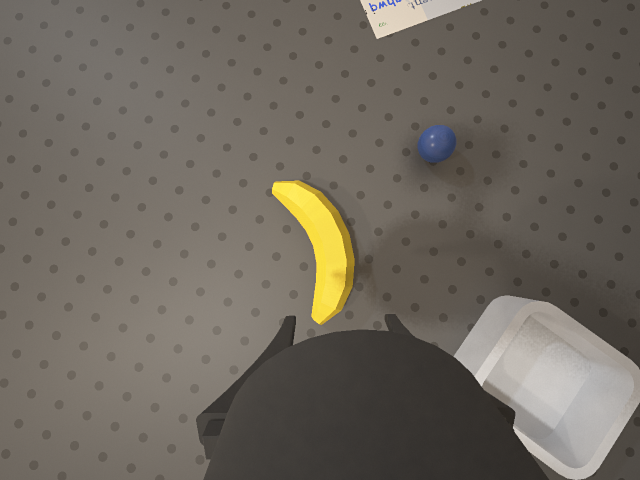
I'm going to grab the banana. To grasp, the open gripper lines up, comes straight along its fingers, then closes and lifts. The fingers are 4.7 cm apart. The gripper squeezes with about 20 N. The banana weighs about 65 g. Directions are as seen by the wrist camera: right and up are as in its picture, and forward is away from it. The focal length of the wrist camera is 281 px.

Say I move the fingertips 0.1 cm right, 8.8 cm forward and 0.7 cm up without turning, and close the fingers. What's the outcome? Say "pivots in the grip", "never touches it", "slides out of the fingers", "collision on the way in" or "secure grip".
secure grip
